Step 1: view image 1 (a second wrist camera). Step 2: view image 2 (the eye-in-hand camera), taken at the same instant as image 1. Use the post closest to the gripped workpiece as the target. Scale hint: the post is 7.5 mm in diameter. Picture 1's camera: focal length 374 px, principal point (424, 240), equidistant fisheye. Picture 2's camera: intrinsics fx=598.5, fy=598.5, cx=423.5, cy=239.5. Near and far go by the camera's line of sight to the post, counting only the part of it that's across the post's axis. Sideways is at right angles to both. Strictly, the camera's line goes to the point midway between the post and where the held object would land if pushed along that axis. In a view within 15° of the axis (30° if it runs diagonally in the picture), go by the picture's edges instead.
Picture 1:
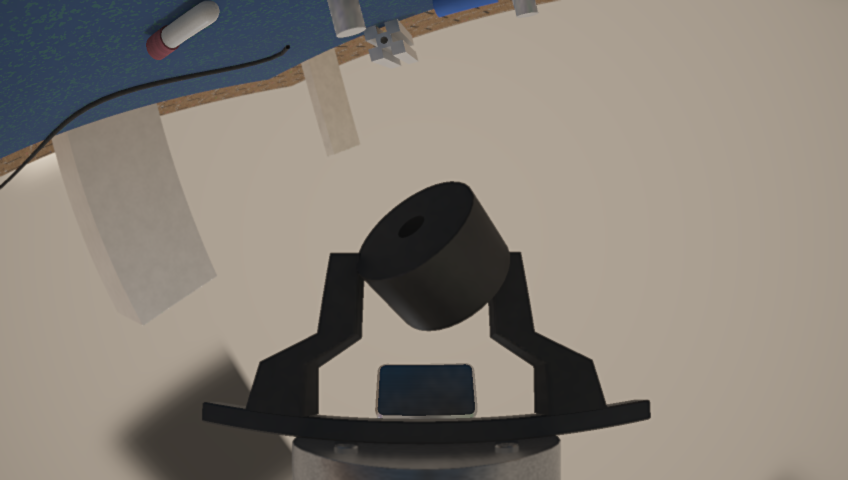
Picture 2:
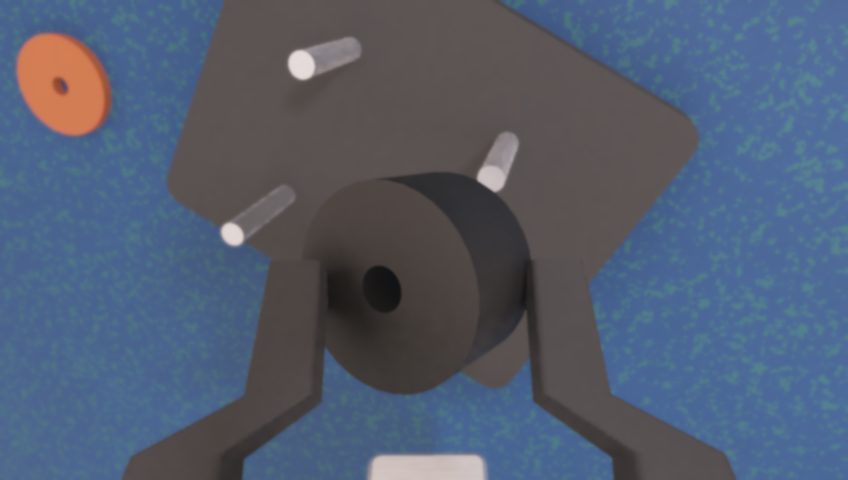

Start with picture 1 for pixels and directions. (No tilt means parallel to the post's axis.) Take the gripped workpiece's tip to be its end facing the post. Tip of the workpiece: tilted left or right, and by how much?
Left by 20.8°
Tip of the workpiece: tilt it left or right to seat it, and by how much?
Right by 20.8°
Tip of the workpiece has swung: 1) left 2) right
1
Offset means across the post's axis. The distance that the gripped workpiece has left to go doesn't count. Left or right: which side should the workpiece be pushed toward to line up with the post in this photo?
left
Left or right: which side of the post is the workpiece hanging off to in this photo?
right
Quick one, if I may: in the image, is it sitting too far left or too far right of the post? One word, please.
right
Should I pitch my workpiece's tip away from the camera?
Yes.
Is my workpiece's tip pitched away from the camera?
No.
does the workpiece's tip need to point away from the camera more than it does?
yes
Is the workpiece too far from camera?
No
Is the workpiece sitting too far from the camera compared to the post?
No
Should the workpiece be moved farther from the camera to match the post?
Yes
